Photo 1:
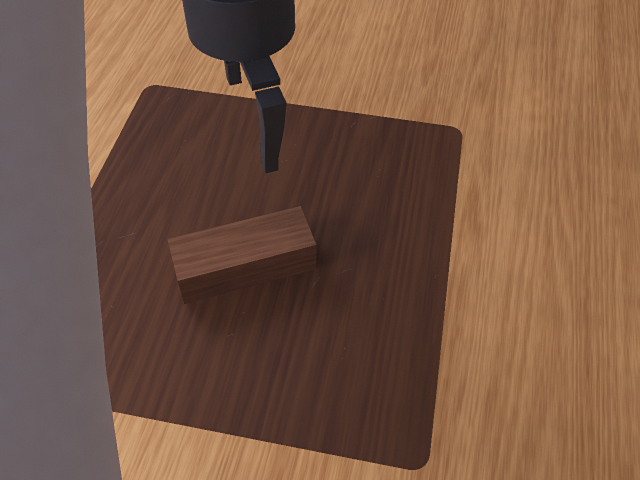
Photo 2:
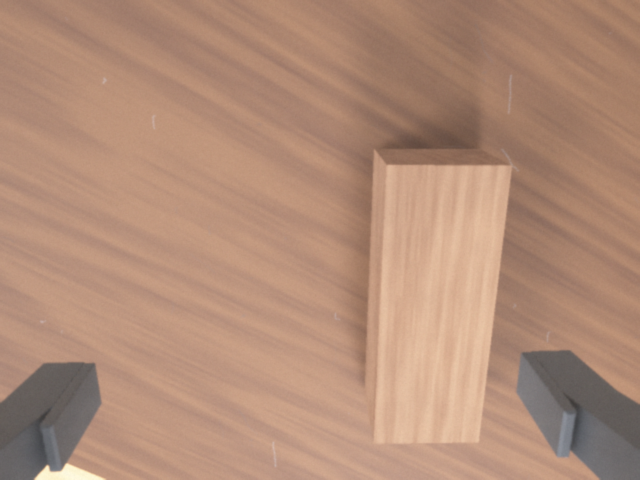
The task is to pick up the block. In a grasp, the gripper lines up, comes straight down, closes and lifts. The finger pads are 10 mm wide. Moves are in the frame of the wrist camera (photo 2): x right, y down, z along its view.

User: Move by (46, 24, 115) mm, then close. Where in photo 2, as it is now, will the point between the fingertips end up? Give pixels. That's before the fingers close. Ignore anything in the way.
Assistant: (421, 366)

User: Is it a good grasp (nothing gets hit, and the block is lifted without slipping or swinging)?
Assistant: Yes

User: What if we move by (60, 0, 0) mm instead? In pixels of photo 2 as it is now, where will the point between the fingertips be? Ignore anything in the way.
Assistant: (583, 377)

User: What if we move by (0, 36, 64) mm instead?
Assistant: (313, 434)
